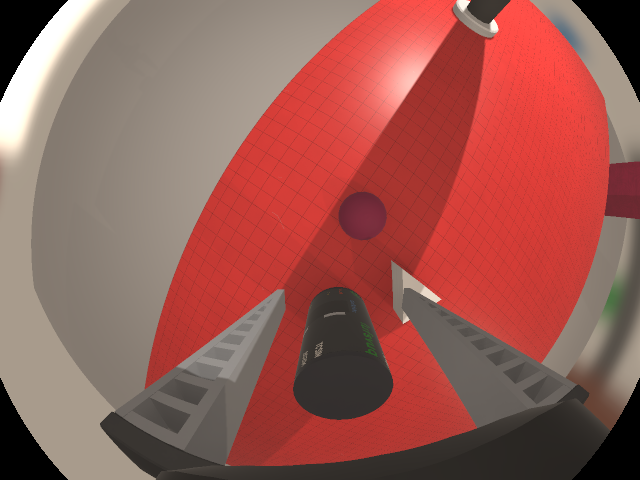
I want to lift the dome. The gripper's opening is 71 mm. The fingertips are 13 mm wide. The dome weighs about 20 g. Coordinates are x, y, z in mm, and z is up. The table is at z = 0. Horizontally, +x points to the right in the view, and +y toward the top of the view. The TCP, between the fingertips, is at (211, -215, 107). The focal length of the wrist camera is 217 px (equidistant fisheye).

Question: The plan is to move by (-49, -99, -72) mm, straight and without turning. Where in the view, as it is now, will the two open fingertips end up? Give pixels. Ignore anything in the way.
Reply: (259, 353) and (324, 357)

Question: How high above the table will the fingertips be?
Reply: 35 mm

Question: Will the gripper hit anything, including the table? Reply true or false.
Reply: true

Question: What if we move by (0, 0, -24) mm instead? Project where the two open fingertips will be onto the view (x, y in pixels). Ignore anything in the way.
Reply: (291, 286) and (392, 285)

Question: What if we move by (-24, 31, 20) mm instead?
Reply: (228, 255) and (374, 255)

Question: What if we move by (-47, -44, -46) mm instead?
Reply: (246, 322) and (325, 326)

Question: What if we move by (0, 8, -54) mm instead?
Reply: (297, 265) and (382, 265)
